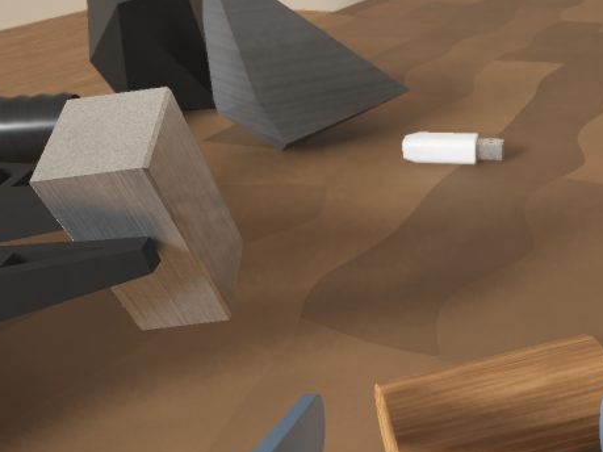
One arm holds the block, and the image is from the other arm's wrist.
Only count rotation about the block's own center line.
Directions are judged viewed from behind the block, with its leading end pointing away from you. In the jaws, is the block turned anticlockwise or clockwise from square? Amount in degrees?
16° clockwise
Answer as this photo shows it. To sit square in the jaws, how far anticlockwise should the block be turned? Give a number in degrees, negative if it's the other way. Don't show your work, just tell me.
-16
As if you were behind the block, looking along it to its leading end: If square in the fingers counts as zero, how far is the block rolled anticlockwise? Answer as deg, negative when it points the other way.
-16
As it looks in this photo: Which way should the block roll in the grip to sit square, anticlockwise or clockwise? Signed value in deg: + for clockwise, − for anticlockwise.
16
